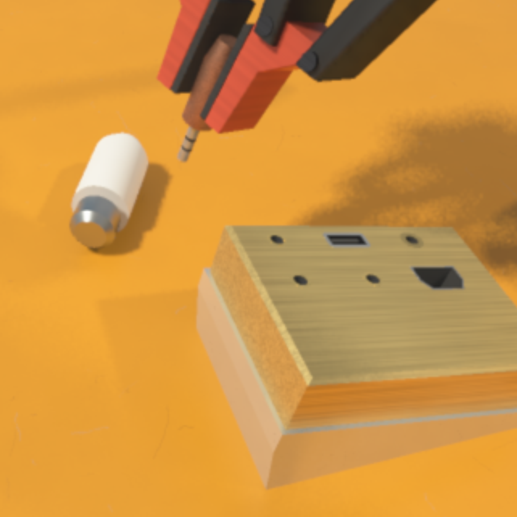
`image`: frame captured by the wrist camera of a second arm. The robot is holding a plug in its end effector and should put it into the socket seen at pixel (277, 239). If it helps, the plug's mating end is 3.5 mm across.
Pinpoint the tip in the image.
(181, 159)

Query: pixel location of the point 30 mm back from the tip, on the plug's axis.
(218, 71)

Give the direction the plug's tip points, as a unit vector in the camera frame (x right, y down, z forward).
[-0.32, 0.58, 0.74]

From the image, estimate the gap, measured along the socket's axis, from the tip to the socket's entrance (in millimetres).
3.8 mm

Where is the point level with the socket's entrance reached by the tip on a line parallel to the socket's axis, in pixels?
(179, 170)

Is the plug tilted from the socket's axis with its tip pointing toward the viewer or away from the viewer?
Away

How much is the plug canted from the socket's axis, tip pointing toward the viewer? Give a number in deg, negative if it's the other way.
-3

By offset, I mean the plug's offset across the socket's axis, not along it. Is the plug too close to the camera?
No.

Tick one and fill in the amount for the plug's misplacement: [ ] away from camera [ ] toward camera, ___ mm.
Away from camera, 20.4 mm

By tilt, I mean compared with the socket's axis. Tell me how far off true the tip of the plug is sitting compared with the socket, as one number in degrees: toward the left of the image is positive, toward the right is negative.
7°

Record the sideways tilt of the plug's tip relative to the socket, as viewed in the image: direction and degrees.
Left, 7°
